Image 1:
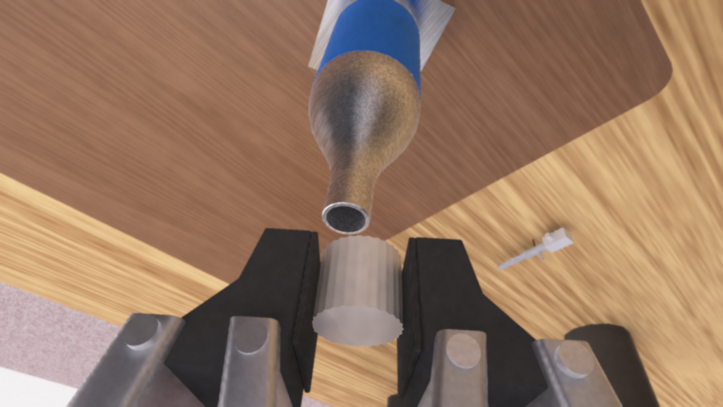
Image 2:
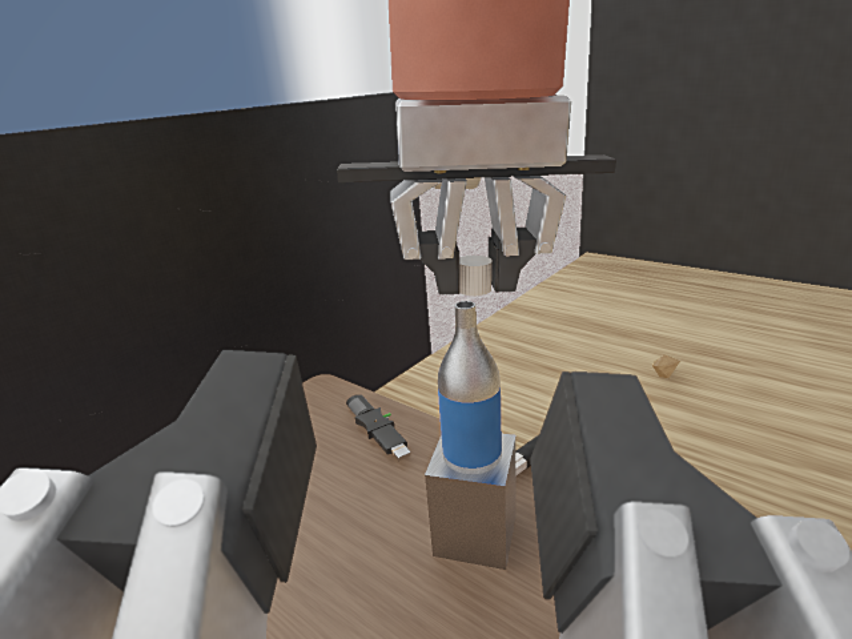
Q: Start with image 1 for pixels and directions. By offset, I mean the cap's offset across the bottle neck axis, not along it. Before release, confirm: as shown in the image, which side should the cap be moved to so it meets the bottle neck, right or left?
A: Left

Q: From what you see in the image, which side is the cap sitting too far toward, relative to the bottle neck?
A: The right

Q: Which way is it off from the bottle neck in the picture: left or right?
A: Right

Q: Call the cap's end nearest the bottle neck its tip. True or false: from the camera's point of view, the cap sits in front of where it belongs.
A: False

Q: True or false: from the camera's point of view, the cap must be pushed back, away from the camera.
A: False

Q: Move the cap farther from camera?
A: No

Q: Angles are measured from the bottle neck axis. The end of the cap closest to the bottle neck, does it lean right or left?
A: It leans left.

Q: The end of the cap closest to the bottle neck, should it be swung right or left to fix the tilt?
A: It should be swung right.
